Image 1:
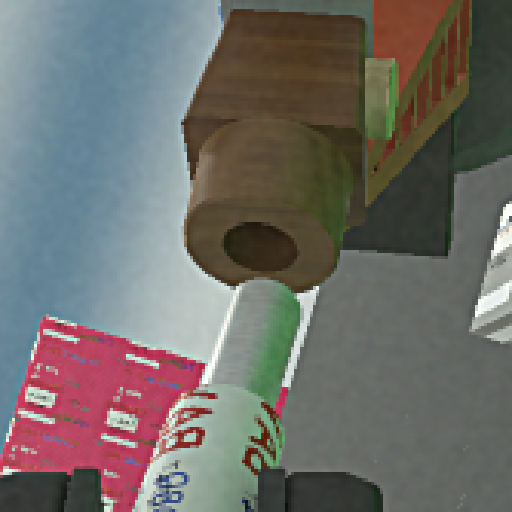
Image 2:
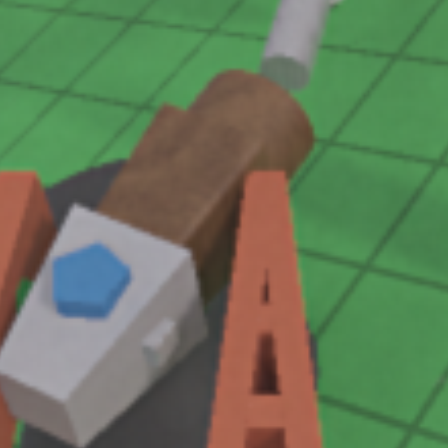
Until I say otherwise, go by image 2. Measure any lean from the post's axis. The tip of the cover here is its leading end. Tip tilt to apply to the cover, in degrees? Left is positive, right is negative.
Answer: +17°

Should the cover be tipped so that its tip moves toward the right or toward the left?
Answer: Its tip should move toward the left.

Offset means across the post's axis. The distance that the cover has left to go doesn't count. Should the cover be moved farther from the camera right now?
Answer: Yes

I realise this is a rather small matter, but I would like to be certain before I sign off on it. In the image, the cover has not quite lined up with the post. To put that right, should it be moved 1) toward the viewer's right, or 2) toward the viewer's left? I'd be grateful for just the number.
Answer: 1

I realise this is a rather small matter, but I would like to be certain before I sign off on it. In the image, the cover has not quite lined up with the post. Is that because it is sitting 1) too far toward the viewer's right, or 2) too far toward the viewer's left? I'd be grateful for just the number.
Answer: 2
